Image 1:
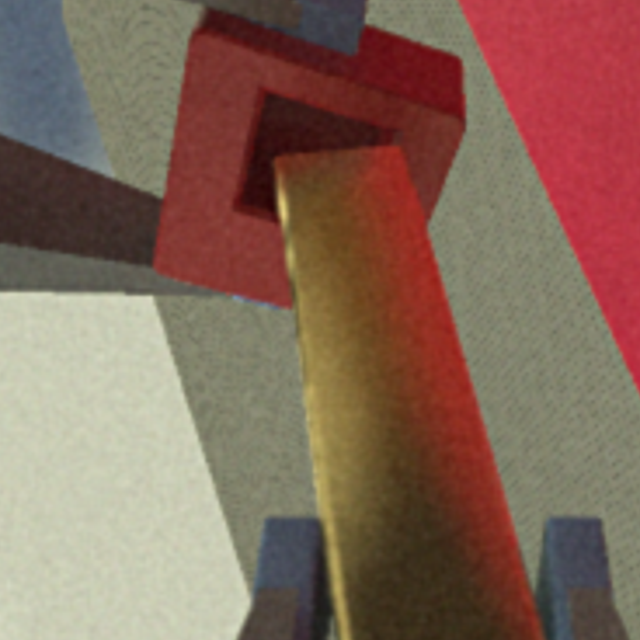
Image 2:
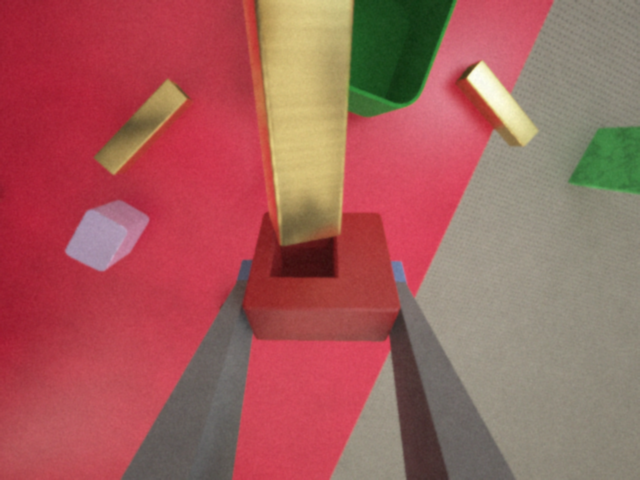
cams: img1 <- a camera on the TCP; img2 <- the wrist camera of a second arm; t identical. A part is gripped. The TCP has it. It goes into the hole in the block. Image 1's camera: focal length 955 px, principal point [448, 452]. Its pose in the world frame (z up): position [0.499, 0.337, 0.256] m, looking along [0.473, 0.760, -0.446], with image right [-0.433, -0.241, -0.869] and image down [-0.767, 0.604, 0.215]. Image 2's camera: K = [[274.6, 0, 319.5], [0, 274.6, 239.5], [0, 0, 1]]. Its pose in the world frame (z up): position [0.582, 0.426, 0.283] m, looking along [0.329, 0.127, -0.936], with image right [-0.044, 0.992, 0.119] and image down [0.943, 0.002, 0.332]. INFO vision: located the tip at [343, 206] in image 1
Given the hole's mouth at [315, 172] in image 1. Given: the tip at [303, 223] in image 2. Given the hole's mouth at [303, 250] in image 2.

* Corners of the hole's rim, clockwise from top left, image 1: [264, 93], [395, 135], [359, 241], [239, 207]
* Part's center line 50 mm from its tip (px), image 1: [391, 439]
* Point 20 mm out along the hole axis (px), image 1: [304, 242]
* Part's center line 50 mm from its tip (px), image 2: [296, 40]
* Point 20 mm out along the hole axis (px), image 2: [301, 204]
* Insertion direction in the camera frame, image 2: [0.00, 0.69, 0.73]
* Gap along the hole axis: 7 mm
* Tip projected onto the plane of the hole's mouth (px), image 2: [304, 239]
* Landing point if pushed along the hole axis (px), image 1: [346, 181]

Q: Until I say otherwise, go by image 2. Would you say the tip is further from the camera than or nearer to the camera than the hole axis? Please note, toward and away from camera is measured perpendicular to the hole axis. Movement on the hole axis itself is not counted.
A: Further

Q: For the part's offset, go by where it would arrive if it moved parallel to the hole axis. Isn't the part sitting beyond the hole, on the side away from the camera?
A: Yes

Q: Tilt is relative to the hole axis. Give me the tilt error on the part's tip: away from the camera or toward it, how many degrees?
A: Toward the camera, 11°

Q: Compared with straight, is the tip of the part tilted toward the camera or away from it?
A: The tip is tilted 11° toward the camera.

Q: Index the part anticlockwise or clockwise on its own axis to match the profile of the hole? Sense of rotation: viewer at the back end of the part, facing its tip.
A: Clockwise

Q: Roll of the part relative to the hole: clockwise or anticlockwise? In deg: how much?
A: Anticlockwise, 19°
